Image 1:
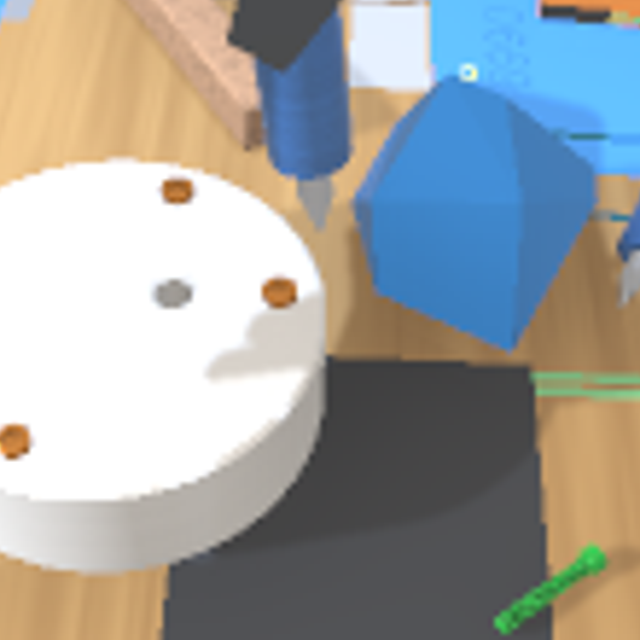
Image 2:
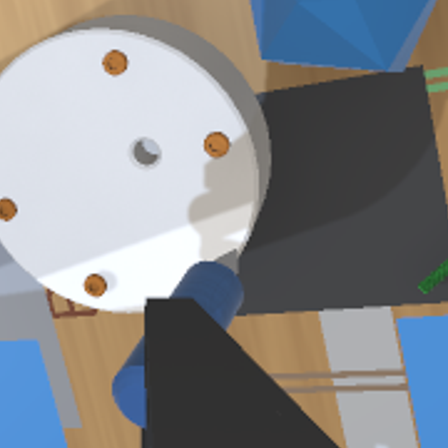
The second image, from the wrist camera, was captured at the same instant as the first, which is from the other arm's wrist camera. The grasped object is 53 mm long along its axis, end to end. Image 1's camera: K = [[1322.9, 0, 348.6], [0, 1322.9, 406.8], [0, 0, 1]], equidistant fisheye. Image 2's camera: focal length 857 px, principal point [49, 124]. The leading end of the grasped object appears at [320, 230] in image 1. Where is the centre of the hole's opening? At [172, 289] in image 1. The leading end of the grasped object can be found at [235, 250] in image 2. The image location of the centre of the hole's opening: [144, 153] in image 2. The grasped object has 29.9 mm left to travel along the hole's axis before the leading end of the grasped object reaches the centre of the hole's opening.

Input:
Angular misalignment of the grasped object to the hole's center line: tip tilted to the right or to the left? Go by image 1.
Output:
right
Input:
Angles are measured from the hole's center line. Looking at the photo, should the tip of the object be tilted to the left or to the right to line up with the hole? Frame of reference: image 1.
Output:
To the left.
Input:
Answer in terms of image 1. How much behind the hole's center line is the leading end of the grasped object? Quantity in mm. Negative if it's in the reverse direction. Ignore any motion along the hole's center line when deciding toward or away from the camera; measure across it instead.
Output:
-17
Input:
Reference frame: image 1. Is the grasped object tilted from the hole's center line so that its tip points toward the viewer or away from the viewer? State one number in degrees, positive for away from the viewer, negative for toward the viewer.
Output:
+2
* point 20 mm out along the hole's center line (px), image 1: [165, 202]
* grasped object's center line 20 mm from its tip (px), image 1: [307, 125]
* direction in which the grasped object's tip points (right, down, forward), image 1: [0.07, 0.58, 0.81]
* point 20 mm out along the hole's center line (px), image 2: [120, 181]
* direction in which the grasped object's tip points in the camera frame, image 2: [0.45, -0.32, 0.83]
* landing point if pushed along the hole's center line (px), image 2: [257, 198]
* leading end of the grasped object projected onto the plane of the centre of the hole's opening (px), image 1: [315, 364]
